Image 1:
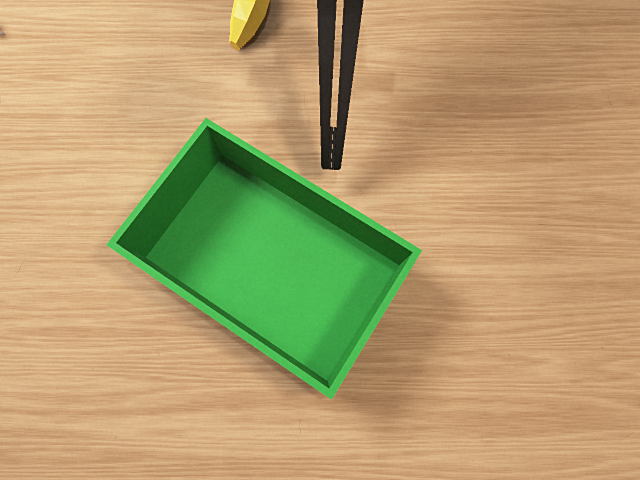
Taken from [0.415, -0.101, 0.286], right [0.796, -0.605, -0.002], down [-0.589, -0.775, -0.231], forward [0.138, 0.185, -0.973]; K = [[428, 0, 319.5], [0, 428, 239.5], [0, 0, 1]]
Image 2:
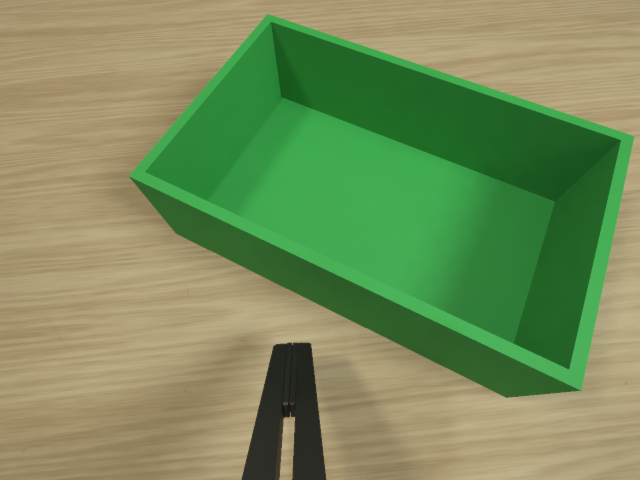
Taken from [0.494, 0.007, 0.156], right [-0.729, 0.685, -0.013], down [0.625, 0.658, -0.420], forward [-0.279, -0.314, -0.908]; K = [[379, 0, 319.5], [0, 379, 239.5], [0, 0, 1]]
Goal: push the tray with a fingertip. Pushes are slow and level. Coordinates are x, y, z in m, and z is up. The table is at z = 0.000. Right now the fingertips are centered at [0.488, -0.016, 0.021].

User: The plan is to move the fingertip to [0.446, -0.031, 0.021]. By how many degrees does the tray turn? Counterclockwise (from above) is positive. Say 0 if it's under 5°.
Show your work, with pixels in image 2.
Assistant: The push goes from [293, 348] to [348, 245].
In image 2, it goes mostly up.
The center of mass is at [375, 198]. Projected to the push's height, it's at [377, 193].
The push's line passes through the center of mass.
Pushing up, through the center of mass, slides it with almost no turn.
Answer: 0

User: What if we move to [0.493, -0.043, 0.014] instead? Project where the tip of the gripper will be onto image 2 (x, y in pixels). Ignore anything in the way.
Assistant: [238, 308]
